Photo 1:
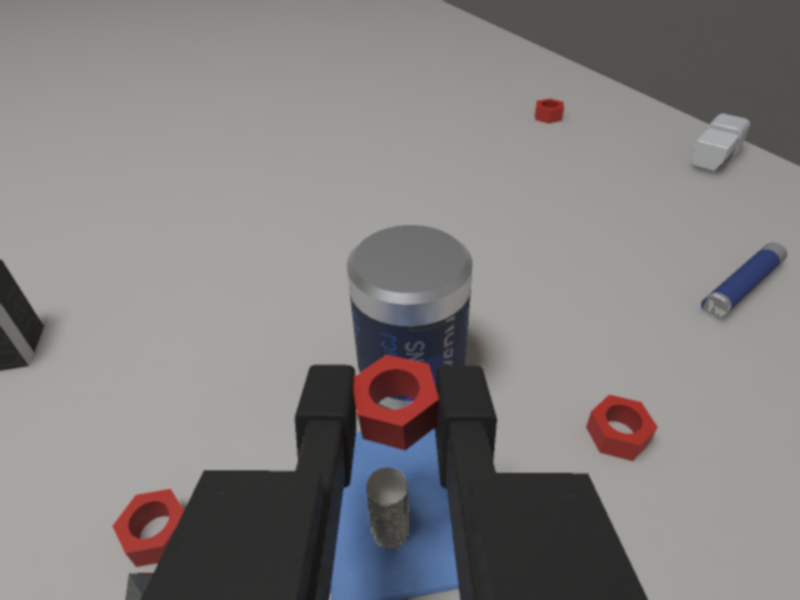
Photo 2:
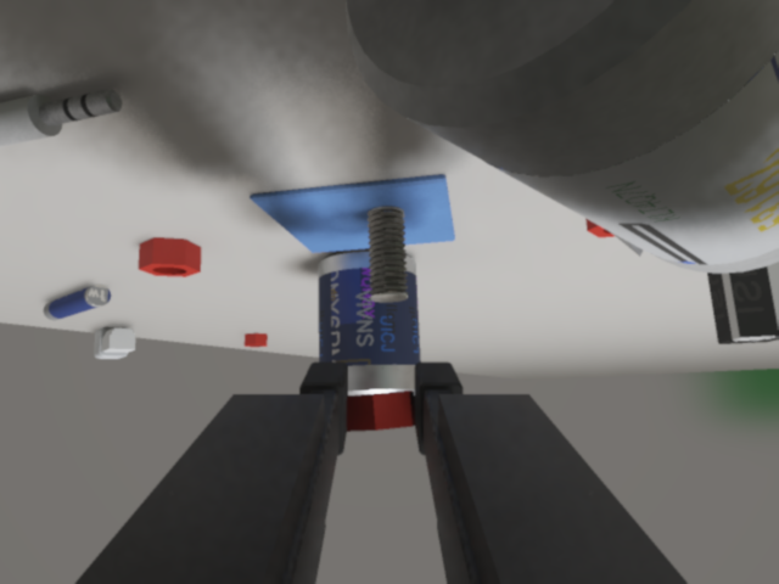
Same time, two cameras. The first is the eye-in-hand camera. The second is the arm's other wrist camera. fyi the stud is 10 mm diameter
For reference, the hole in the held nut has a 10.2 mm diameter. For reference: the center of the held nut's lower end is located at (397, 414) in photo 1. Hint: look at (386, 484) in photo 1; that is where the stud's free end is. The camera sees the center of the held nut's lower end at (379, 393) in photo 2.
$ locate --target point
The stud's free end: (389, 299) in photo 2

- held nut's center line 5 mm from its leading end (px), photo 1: (395, 399)
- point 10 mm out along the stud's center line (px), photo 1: (384, 461)
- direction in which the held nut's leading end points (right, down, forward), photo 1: [0.08, 0.75, 0.66]
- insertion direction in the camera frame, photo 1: [0.04, 0.75, 0.66]
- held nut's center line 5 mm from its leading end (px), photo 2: (381, 413)
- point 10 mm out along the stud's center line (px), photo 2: (390, 338)
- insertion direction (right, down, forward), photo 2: [-0.03, -0.98, 0.20]
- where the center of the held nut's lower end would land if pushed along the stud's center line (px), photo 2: (376, 301)
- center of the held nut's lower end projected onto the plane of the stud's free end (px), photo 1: (400, 474)
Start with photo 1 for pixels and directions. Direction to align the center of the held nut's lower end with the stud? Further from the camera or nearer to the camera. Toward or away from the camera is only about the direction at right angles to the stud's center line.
nearer
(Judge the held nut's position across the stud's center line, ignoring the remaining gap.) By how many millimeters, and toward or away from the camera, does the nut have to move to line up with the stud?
2.3 mm toward the camera.
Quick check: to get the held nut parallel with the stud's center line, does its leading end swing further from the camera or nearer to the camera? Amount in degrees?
0°
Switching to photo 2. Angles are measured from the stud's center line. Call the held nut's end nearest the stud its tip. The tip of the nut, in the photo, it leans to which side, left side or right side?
left
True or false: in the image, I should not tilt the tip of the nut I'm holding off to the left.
True
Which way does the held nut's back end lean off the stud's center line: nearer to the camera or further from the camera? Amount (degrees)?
0°
